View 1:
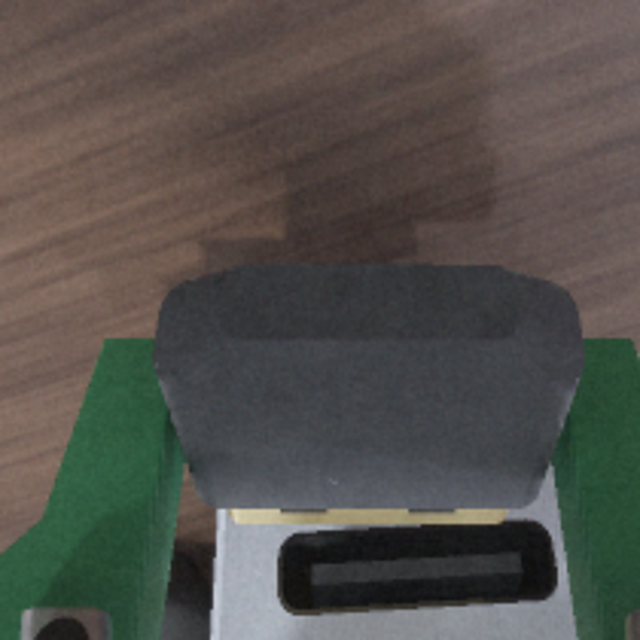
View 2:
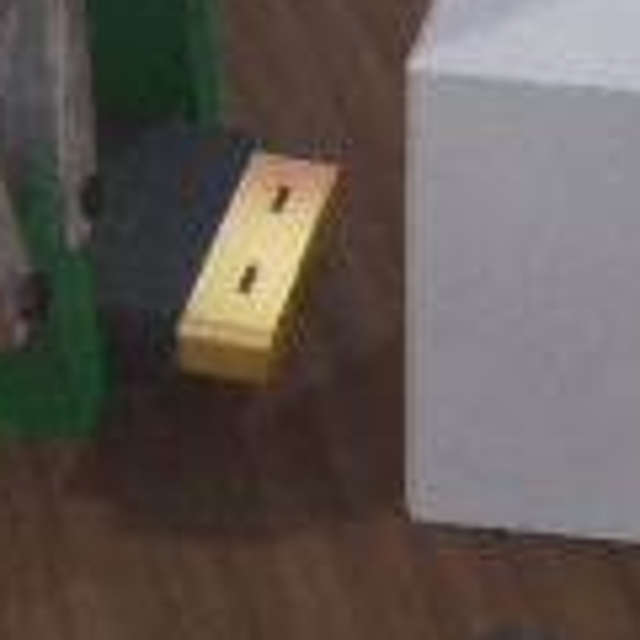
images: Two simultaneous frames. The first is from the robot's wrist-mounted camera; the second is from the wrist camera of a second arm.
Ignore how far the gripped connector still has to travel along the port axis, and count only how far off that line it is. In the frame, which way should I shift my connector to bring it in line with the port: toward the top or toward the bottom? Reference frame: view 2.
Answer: top
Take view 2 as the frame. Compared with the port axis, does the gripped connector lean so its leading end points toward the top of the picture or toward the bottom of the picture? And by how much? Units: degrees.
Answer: 4° down
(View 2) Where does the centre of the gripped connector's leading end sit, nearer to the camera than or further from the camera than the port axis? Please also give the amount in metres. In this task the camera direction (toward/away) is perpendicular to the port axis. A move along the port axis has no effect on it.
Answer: 0.003 m nearer
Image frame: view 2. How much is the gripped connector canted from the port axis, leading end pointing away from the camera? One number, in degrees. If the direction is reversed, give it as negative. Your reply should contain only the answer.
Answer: 3
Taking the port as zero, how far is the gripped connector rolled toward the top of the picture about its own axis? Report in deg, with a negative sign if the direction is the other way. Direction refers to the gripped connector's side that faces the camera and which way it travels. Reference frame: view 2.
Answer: -3
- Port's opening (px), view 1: [417, 565]
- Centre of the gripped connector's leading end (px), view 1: [368, 490]
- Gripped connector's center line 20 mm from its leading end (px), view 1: [368, 425]
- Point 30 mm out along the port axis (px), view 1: [425, 452]
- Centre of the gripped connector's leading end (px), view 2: [305, 270]
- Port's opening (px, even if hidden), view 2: [446, 230]
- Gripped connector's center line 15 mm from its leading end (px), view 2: [169, 246]
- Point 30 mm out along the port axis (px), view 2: [177, 204]
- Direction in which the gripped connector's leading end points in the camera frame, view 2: [0.98, 0.17, 0.02]
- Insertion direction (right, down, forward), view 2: [1.00, 0.09, -0.03]
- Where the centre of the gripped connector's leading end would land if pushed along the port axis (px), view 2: [437, 283]
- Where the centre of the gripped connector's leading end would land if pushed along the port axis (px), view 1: [367, 541]
